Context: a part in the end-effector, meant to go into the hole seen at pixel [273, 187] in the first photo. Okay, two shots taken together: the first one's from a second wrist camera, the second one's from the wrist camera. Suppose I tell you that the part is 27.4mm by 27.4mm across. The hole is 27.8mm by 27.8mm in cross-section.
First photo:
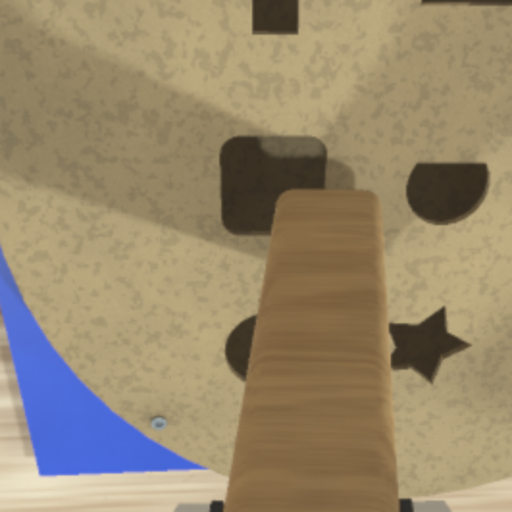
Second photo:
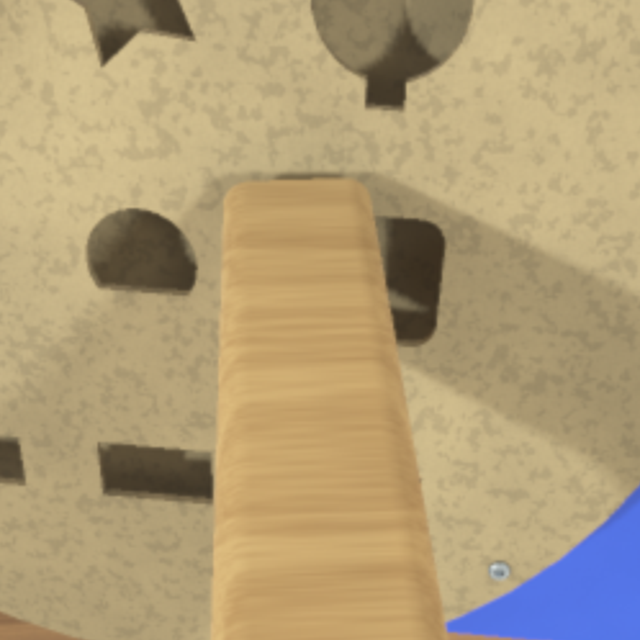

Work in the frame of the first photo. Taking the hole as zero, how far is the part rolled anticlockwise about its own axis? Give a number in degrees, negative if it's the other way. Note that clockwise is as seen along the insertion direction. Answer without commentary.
3
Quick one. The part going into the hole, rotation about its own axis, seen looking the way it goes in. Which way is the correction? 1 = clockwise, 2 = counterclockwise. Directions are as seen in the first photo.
1
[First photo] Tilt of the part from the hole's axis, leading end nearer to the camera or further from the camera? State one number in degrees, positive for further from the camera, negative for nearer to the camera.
4
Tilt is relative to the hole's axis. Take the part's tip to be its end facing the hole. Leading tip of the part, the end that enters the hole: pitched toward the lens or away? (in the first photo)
Away
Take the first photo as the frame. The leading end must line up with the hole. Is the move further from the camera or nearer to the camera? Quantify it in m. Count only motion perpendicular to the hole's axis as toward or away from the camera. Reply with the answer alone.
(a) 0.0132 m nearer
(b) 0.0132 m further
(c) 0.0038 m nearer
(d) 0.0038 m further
a
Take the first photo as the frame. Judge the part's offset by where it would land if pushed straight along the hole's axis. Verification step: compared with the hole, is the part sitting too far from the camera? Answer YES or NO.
YES
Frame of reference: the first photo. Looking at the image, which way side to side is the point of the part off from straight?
Right
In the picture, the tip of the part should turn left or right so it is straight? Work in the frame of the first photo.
left
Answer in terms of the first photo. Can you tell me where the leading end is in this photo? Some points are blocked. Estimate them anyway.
(328, 237)
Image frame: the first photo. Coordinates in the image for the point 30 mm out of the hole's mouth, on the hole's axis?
(283, 243)
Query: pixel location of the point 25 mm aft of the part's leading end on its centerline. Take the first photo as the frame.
(326, 282)
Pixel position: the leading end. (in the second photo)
(298, 246)
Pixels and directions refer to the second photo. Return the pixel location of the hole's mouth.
(372, 282)
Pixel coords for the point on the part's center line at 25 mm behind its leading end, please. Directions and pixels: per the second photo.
(303, 314)
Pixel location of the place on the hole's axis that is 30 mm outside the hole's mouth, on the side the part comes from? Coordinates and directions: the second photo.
(361, 356)
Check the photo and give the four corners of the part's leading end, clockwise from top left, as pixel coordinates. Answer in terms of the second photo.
(228, 185), (364, 181), (363, 302), (237, 306)
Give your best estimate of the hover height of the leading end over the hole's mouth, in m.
0.0084
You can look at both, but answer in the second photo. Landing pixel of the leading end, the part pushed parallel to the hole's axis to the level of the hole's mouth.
(303, 227)
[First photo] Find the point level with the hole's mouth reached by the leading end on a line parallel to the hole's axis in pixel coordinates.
(325, 222)
